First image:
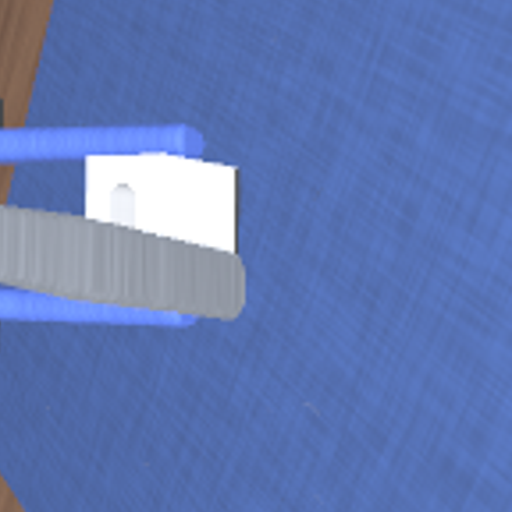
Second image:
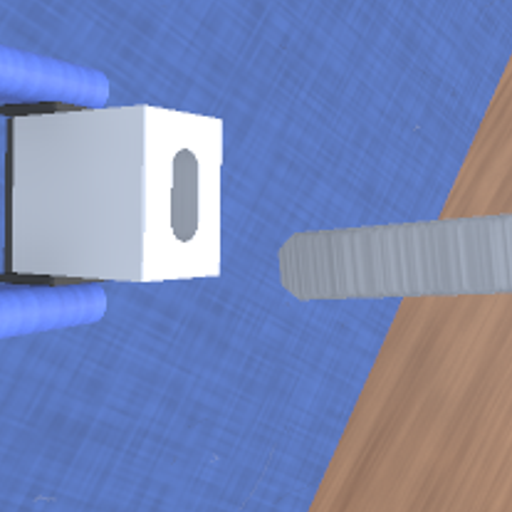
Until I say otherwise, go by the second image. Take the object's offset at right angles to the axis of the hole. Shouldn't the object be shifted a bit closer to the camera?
Yes
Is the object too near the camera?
No
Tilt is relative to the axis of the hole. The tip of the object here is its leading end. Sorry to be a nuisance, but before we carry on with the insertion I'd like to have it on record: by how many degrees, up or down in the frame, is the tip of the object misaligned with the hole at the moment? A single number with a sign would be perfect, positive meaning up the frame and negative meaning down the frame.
-5°
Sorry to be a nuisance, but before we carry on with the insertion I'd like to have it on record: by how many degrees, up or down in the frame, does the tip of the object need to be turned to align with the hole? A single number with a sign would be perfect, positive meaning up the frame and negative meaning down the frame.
+5°
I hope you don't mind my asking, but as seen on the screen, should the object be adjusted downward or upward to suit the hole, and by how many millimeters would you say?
Upward, 14.0 mm
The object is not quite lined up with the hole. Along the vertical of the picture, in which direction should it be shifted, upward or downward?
Upward
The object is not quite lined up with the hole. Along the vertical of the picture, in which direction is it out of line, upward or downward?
Downward
